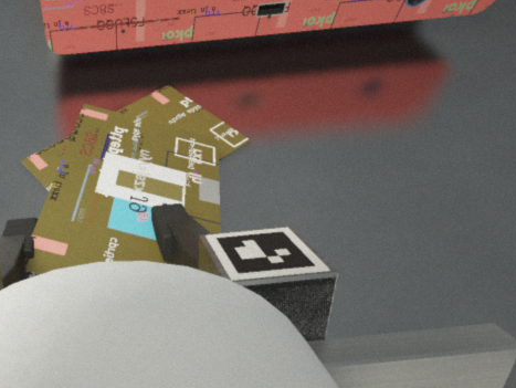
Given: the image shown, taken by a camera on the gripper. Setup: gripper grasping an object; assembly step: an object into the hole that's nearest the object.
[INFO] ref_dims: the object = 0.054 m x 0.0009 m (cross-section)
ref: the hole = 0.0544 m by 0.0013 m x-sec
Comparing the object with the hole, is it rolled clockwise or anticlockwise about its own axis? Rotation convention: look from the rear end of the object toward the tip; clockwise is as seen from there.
Clockwise
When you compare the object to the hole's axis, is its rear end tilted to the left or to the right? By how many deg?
Left, 12°
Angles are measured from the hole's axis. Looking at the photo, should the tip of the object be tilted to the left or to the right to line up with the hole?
To the left.
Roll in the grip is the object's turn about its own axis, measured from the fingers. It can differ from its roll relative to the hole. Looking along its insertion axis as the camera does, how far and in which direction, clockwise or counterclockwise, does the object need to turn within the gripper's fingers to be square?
It needs to turn 15° counterclockwise in the fingers.
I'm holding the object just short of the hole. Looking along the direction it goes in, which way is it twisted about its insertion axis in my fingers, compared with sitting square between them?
Clockwise
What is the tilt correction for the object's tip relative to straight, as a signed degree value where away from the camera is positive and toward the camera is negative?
-11°
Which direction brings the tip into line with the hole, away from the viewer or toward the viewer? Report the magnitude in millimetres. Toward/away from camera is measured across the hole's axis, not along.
Toward, 4 mm
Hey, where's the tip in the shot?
(150, 121)
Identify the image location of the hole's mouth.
(123, 23)
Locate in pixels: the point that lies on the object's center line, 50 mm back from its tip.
(136, 204)
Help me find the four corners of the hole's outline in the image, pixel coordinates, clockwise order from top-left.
(68, 27), (177, 17), (177, 19), (68, 30)
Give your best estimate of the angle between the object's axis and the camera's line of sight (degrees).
30°
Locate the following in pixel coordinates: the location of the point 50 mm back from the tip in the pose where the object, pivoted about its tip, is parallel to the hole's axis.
(174, 220)
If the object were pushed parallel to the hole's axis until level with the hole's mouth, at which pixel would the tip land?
(129, 30)
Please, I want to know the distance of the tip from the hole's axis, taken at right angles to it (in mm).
5 mm
